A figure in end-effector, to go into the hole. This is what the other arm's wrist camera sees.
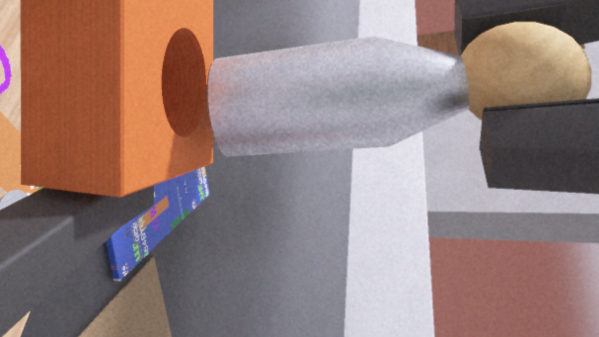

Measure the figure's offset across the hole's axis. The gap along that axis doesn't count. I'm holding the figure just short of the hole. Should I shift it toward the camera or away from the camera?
I should shift it toward the camera.

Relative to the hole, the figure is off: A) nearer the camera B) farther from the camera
B

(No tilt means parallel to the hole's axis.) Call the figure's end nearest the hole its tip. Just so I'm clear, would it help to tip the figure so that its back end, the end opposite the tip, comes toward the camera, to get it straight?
Yes

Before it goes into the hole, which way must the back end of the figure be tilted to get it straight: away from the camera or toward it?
The back end must be tilted 4° toward the camera.

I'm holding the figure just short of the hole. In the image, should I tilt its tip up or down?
Up

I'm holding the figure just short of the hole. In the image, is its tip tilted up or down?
Down

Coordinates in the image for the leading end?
[222, 107]

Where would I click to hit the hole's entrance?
[185, 82]

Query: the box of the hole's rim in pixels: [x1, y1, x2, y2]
[161, 27, 206, 137]

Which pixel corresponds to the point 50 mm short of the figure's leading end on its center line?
[425, 86]

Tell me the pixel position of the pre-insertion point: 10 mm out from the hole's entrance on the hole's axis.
[221, 82]

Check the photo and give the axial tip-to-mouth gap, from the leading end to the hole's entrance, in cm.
0.64 cm

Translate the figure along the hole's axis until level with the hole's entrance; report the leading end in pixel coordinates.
[200, 106]

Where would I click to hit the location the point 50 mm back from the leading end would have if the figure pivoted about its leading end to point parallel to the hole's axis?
[427, 112]
